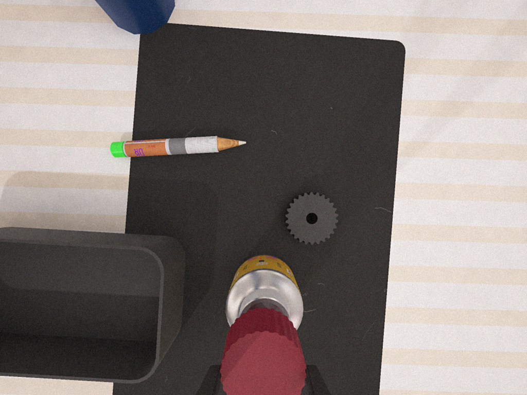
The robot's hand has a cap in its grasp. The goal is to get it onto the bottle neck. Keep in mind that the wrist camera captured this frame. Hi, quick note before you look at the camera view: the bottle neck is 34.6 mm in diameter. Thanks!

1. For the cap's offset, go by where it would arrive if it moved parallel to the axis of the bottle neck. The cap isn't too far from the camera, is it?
Yes, it is.

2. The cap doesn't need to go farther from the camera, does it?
No, it doesn't.

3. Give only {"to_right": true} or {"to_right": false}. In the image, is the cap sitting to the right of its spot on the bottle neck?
{"to_right": false}

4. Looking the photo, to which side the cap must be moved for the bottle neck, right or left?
Right
